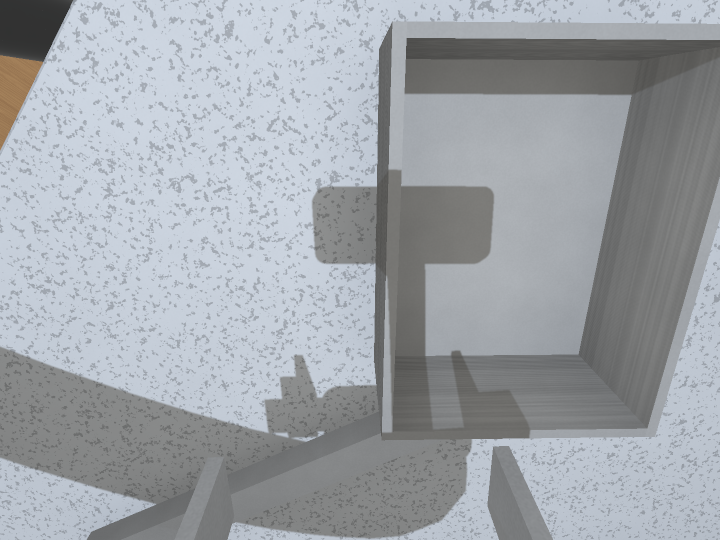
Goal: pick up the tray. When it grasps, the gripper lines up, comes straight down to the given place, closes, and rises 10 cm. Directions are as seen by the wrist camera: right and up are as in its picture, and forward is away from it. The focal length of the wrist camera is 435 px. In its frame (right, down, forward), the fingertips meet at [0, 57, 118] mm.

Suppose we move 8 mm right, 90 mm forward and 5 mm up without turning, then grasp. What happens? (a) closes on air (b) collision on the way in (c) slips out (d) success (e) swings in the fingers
b
